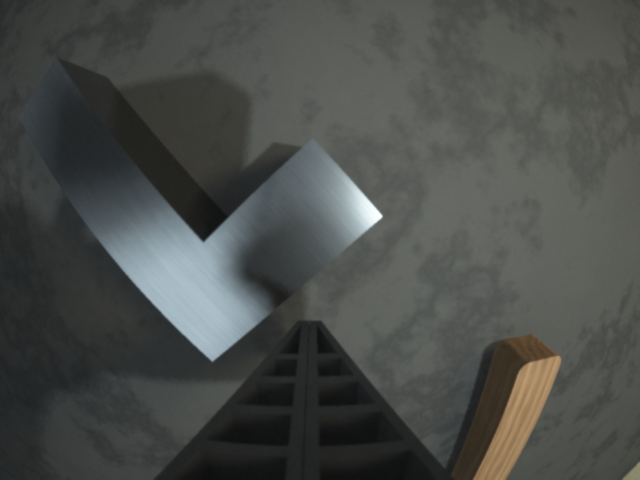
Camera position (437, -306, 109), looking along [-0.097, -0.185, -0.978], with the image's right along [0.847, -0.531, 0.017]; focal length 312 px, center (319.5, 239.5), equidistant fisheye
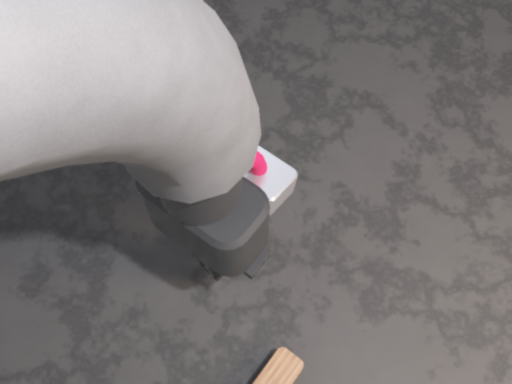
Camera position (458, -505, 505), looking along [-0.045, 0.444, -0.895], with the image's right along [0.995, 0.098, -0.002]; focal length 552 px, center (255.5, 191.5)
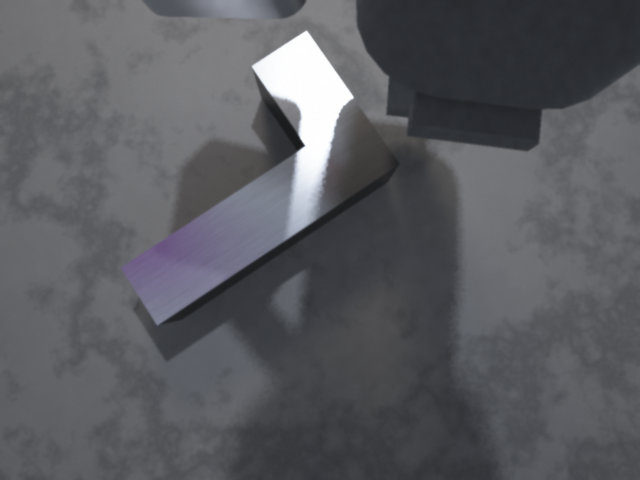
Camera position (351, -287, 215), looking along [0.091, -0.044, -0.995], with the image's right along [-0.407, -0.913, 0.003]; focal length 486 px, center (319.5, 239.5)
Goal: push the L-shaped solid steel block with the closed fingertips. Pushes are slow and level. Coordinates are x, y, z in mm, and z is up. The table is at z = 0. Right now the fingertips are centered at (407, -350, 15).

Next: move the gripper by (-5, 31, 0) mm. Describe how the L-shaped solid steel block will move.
It slides along with almost no turn.

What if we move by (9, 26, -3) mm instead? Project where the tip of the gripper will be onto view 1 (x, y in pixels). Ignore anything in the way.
(289, 259)
